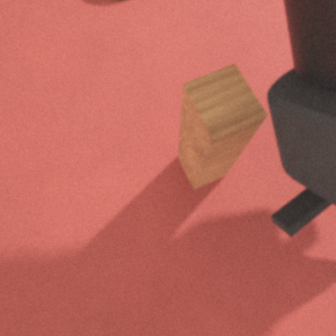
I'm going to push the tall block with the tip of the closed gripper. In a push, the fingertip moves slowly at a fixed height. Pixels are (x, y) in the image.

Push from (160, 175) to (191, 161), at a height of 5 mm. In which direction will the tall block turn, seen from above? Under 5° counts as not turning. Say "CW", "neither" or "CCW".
CW
